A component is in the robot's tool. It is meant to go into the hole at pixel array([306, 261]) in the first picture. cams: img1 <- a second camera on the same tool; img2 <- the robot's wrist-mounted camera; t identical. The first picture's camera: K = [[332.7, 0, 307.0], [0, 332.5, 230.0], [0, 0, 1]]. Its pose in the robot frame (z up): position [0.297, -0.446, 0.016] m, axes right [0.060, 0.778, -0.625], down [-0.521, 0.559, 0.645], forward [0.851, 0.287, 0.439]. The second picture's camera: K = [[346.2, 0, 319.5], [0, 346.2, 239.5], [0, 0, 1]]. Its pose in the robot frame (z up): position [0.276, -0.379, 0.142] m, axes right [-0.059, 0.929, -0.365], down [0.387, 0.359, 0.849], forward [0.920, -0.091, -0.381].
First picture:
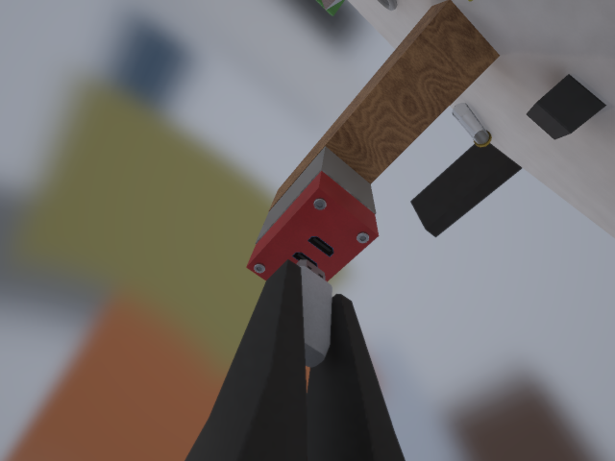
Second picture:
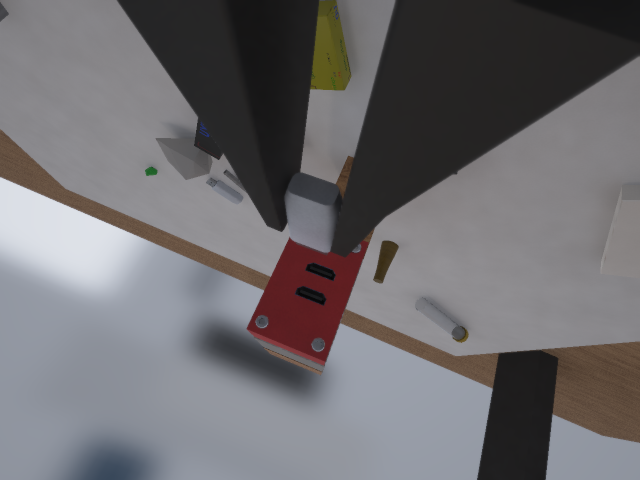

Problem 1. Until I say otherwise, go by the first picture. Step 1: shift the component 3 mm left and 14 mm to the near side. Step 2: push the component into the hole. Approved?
No. That move goes the wrong way. Shift the component 3 mm left and 14 mm to the far side. Then push it straight in.
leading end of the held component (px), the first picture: [312, 268]
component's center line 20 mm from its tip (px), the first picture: [308, 300]
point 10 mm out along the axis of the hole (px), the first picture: [304, 272]
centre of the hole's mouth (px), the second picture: [311, 294]
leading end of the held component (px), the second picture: [313, 245]
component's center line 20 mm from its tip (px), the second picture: [313, 224]
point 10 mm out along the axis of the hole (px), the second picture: [311, 289]
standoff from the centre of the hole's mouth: 25 mm
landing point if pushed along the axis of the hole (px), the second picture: [313, 265]
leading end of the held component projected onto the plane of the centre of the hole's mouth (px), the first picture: [316, 238]

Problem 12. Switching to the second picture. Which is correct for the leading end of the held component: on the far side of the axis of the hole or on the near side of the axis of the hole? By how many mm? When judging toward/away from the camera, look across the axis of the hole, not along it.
15 mm to the far side
